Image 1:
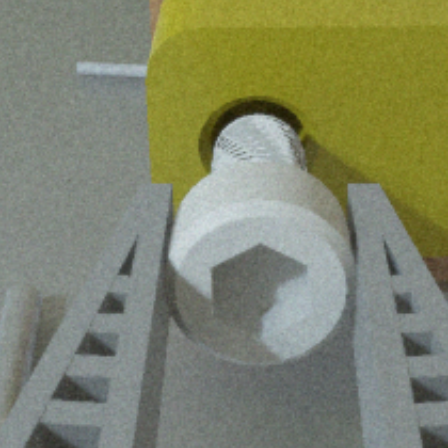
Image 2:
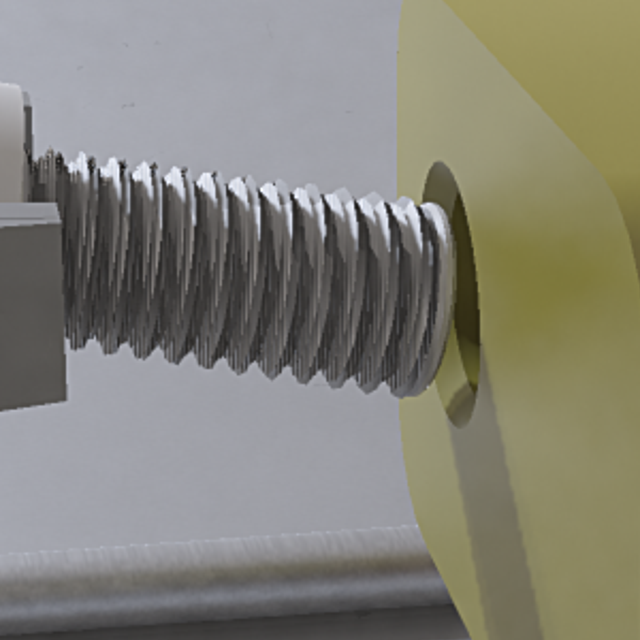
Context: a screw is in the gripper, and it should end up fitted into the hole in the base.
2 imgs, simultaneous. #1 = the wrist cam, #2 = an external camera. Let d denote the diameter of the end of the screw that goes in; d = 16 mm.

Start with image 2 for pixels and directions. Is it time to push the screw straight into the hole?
No. Tilt the screw's tail end 11 degrees toward the bottom of the picture and 5 degrees to the far side, pivoting on its tip. Then guide it straight in.
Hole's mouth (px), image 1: (258, 147)
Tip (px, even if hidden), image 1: (258, 154)
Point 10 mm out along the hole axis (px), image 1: (258, 179)
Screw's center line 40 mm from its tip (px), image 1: (260, 259)
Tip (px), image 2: (427, 300)
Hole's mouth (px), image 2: (448, 293)
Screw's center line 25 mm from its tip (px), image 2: (113, 256)
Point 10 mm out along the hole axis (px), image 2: (319, 299)
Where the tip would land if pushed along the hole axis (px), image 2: (448, 299)
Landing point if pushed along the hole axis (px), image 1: (258, 150)
